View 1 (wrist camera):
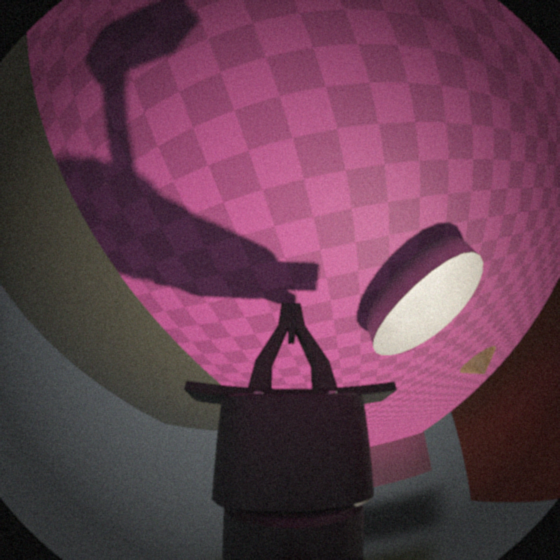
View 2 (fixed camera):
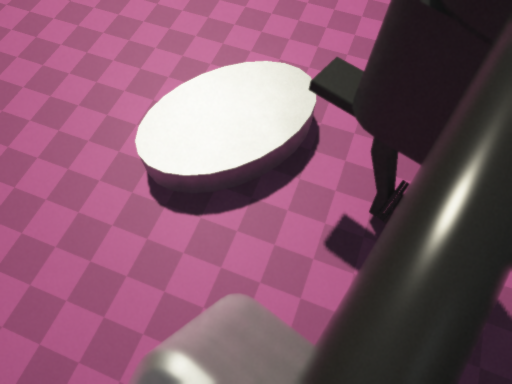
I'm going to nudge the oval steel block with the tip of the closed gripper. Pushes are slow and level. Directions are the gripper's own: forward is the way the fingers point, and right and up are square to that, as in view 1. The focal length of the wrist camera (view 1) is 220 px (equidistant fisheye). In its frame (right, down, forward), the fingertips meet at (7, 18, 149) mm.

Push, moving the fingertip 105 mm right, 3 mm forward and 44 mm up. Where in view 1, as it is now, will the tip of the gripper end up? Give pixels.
(444, 261)

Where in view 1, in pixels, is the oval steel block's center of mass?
(423, 302)

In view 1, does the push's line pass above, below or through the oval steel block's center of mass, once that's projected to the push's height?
Above it

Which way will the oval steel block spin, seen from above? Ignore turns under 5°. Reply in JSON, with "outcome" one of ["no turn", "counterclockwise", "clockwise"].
{"outcome": "clockwise"}
